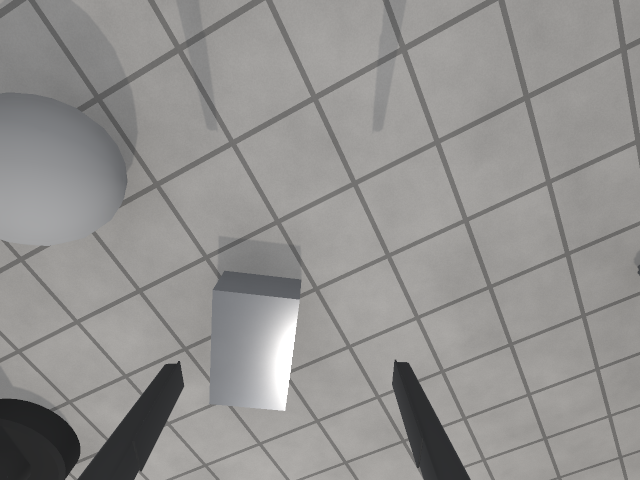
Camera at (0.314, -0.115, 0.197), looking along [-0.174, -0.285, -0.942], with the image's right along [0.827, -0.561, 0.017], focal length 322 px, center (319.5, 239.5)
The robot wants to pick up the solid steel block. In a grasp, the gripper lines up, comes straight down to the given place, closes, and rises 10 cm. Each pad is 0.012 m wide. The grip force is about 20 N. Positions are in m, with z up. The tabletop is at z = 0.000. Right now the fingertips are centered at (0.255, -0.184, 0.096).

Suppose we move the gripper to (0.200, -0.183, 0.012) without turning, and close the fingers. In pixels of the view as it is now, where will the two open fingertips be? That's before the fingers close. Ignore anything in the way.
(168, 319) and (292, 319)

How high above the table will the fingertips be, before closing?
0.012 m

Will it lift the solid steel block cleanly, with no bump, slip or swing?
No.

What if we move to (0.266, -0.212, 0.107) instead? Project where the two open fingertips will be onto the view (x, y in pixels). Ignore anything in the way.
(244, 432) and (463, 429)

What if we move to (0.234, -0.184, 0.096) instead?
(143, 397) and (349, 395)

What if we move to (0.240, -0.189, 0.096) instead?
(164, 398) and (368, 396)

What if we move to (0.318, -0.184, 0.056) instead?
(317, 249) and (490, 249)

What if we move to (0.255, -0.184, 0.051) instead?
(215, 310) and (373, 310)

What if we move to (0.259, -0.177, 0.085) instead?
(187, 339) and (387, 337)
